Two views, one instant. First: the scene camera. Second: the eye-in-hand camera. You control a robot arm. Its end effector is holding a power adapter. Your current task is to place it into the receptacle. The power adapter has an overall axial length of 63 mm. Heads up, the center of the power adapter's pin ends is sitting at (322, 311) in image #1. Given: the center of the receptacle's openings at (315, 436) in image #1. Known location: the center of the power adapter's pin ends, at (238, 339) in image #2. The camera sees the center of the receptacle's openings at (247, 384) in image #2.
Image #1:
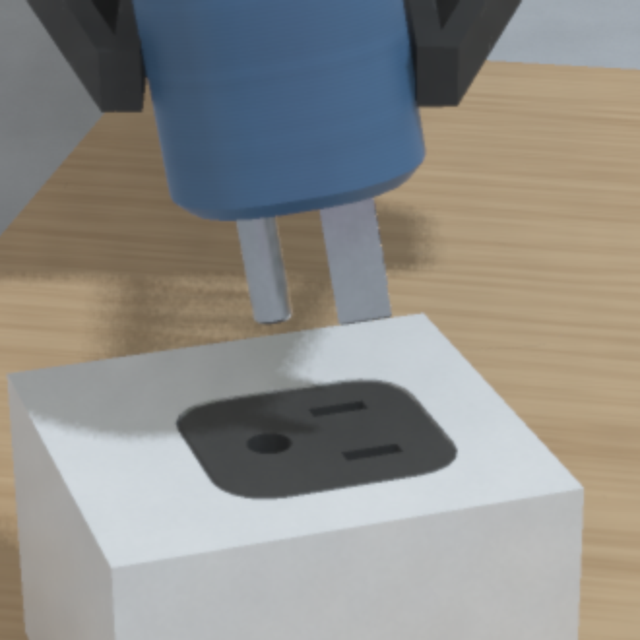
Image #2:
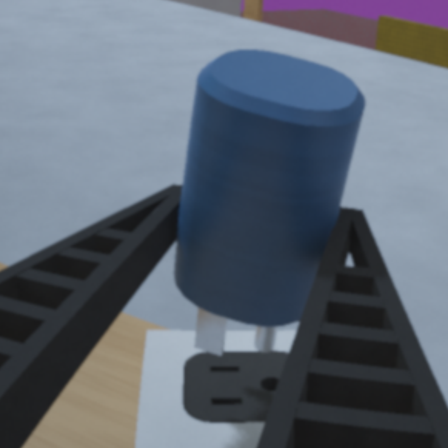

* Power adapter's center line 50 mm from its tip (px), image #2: (272, 141)
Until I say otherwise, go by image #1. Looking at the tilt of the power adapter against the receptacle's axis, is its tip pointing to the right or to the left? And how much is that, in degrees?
Right, 9°
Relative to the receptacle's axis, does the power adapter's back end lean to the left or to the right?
Left
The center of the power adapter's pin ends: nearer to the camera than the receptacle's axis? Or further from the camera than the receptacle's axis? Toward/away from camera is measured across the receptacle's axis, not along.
Further
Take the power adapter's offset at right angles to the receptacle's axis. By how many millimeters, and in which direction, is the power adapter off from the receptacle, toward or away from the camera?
3.2 mm away from the camera
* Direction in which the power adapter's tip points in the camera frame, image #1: [0.16, 0.92, 0.35]
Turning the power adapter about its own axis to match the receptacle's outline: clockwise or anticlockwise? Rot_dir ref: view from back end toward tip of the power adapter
Anticlockwise
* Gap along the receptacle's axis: 15.1 mm
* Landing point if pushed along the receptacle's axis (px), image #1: (323, 424)
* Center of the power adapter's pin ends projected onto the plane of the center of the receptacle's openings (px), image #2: (239, 391)
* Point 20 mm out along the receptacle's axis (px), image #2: (246, 314)
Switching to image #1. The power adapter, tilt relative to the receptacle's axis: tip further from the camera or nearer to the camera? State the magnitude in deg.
Nearer, 7°
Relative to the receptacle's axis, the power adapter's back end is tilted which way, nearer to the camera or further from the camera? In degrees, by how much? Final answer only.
Further, 7°
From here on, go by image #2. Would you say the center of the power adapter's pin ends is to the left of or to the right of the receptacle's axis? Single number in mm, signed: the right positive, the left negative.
-1.8
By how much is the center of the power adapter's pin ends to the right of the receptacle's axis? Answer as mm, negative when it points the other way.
-1.8
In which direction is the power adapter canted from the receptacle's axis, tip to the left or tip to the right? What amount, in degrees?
Left, 7°
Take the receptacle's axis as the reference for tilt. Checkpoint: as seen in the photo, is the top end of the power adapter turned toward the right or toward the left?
right
